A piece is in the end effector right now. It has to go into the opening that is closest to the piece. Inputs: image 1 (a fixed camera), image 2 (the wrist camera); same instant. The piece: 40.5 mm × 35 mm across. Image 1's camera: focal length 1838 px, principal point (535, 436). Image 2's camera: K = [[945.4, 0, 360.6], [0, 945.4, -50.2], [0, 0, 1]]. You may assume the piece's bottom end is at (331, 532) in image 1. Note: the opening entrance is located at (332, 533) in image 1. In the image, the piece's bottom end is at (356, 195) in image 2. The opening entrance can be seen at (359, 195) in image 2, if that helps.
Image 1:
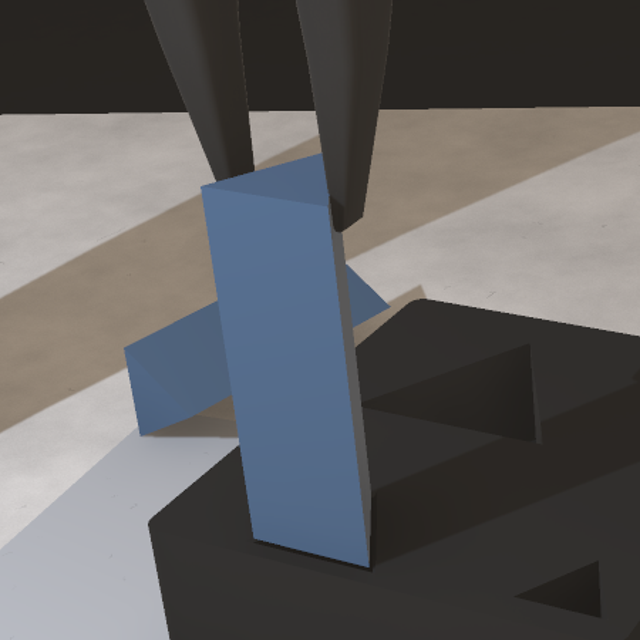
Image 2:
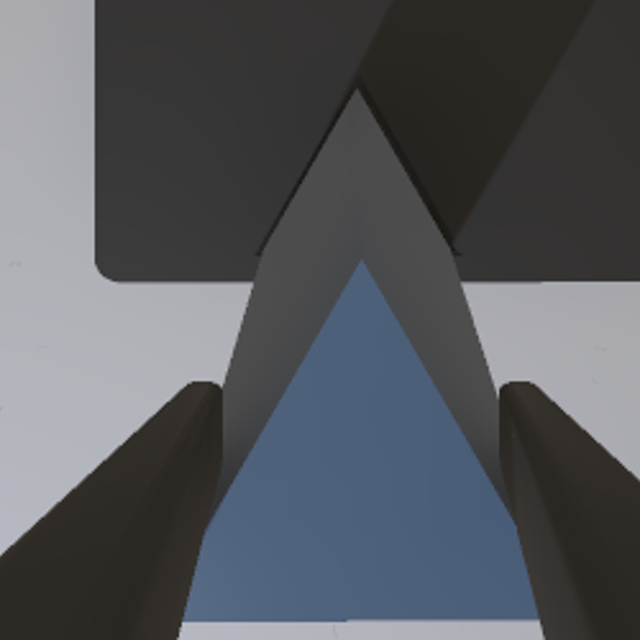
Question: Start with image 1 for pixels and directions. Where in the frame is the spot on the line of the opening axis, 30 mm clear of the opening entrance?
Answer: (321, 448)
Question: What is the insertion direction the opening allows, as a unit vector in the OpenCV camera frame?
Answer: [0.05, 0.86, 0.50]
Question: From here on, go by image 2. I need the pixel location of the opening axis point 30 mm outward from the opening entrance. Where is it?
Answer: (359, 237)
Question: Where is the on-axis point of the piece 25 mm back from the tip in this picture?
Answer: (357, 229)
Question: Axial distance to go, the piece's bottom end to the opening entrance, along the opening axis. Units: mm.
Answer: 0.3 mm
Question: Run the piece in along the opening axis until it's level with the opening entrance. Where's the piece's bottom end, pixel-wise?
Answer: (356, 194)
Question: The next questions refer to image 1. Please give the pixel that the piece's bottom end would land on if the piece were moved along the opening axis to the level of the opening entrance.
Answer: (331, 533)
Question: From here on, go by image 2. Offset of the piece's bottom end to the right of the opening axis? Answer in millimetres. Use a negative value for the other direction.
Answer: -0.5
